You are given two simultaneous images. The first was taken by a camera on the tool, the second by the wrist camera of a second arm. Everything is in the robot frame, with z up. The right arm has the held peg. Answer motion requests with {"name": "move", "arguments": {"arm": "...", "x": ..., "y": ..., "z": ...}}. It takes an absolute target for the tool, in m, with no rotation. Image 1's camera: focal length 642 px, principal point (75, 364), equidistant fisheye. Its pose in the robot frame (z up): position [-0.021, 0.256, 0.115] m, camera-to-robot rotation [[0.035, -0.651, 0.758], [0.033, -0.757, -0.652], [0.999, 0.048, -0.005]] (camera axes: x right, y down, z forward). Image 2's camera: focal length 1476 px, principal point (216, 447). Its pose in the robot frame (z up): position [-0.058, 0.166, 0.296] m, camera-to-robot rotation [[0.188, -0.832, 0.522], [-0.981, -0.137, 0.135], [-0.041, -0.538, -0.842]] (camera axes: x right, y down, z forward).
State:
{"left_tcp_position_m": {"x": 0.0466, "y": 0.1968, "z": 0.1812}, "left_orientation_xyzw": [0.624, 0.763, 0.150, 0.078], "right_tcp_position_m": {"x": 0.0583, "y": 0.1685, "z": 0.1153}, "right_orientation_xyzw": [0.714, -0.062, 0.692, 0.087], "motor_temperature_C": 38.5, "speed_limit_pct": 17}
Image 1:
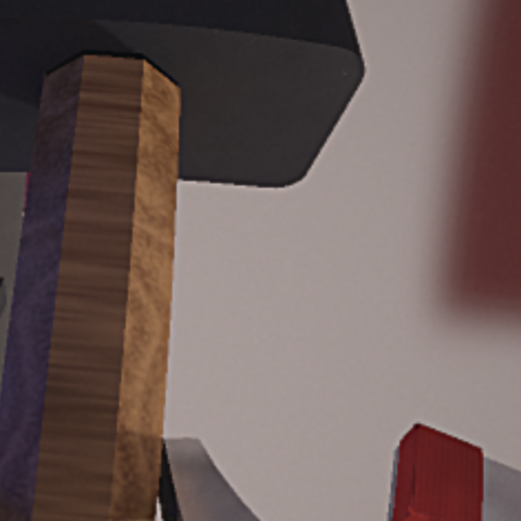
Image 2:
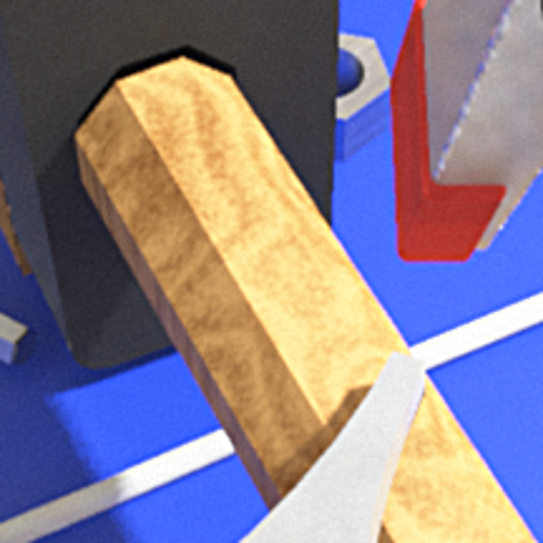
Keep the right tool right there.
{"name": "move", "arguments": {"arm": "right", "x": 0.0583, "y": 0.1685, "z": 0.1153}}
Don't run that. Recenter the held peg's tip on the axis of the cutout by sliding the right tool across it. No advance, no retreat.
{"name": "move", "arguments": {"arm": "right", "x": 0.0593, "y": 0.1670, "z": 0.1148}}
